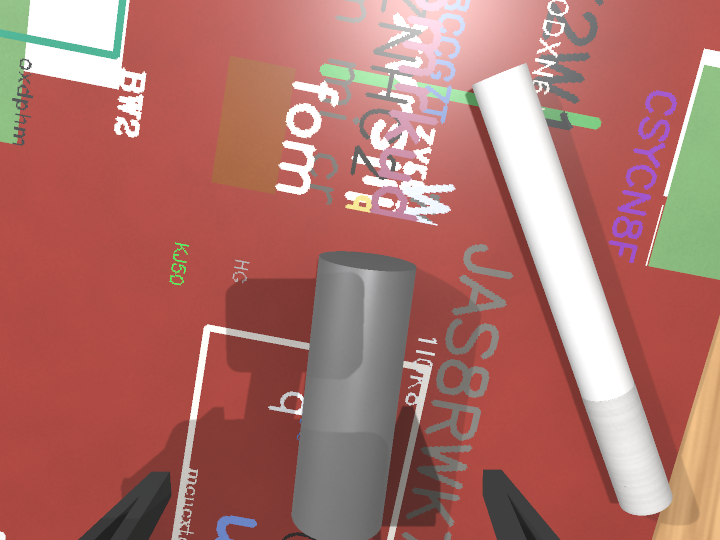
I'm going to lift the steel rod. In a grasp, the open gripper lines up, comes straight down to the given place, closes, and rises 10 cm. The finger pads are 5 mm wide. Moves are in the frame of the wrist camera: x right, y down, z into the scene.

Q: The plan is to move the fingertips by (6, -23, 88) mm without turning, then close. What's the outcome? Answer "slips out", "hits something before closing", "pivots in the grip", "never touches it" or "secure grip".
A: secure grip

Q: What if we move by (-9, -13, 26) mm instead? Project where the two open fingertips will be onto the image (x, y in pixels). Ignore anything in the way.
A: (163, 384) and (417, 383)

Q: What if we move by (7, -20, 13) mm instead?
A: (226, 359) and (507, 357)

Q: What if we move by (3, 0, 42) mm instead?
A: (233, 426) and (462, 425)

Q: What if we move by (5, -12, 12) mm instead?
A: (213, 401) and (495, 400)

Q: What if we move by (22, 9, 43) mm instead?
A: (314, 464) and (542, 462)

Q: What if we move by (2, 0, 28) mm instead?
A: (216, 441) and (467, 439)

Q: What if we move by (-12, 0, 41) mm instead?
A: (170, 427) and (400, 426)
